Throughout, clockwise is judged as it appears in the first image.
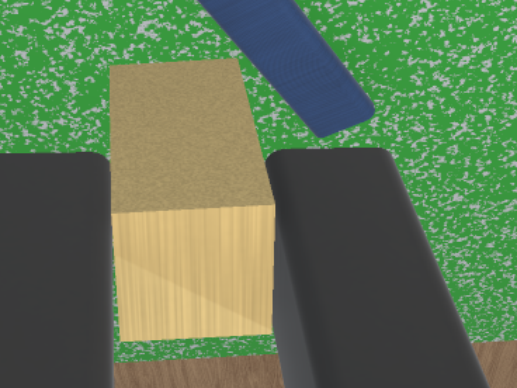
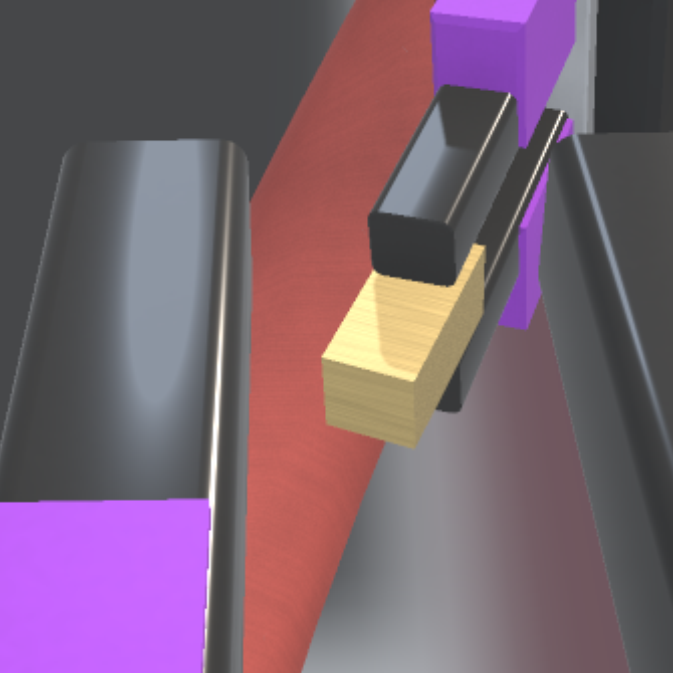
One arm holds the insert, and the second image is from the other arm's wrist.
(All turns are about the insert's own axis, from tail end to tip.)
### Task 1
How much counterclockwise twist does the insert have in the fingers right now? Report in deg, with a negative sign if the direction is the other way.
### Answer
2
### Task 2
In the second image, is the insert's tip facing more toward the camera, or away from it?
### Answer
toward
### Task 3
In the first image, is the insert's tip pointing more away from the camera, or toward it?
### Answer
away
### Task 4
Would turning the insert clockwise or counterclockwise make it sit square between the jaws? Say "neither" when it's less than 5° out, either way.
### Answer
neither
